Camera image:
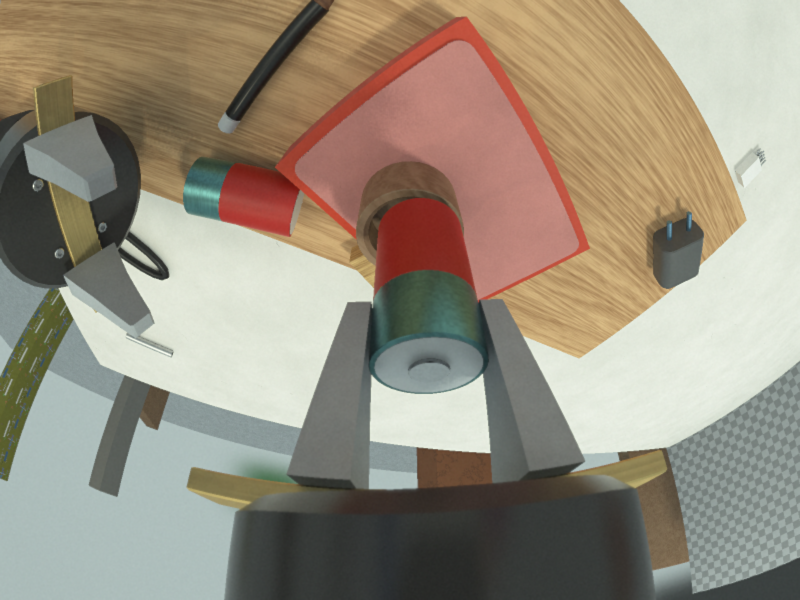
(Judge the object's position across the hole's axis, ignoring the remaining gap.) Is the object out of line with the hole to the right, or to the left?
right

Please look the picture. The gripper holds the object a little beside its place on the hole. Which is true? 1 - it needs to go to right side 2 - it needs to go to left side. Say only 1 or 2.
2

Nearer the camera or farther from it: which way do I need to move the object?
Farther from it.

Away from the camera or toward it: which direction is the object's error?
Toward the camera.
